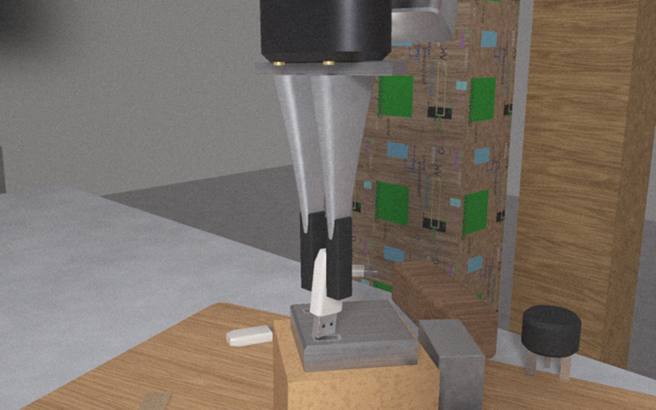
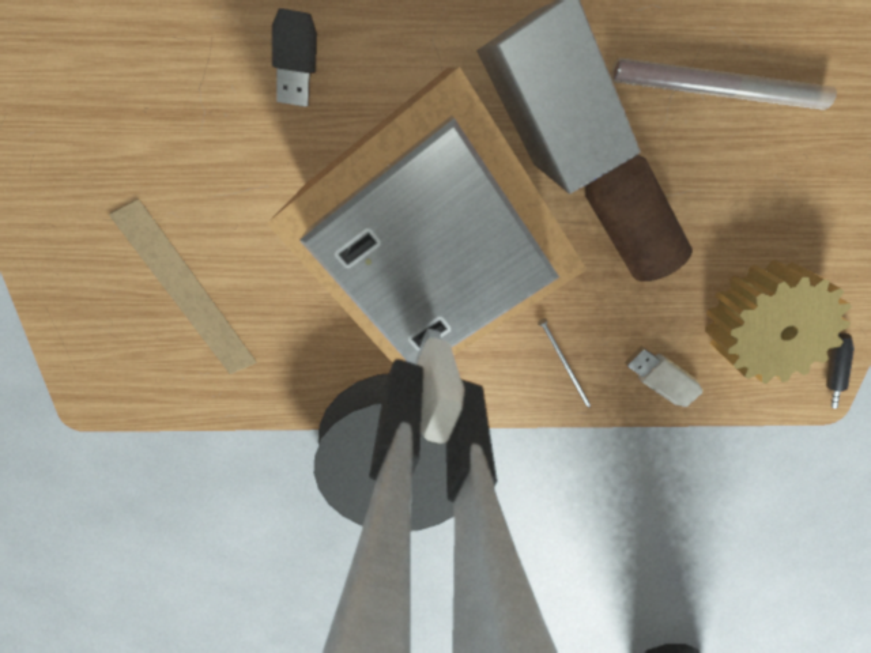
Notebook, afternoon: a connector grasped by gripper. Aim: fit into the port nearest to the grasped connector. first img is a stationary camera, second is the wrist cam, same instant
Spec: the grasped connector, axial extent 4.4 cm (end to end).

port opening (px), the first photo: (327, 337)
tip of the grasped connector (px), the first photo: (323, 334)
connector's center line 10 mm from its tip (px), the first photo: (325, 315)
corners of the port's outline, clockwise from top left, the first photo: (314, 336), (338, 335), (339, 339), (315, 340)
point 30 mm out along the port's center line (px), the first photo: (327, 281)
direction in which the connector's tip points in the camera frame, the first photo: [-0.10, 0.97, 0.20]
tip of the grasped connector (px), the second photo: (427, 346)
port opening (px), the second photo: (429, 333)
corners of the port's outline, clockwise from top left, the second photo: (410, 338), (440, 318), (448, 329), (419, 348)
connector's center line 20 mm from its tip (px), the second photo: (433, 375)
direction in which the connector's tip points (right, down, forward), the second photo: [-0.10, -0.40, 0.91]
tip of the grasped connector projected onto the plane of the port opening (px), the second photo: (427, 341)
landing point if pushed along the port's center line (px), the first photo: (323, 339)

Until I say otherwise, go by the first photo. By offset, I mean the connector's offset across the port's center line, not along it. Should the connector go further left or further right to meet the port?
right

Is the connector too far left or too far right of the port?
left

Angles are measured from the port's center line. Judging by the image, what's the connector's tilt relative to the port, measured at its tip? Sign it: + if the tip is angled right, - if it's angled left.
-5°

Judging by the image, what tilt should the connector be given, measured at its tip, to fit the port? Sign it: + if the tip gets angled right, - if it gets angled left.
5°

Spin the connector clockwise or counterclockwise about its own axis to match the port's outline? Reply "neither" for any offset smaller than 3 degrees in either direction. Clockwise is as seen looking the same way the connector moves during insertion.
clockwise

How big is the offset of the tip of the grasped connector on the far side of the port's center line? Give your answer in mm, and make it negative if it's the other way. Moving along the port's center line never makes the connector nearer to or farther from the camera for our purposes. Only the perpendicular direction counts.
-2.3
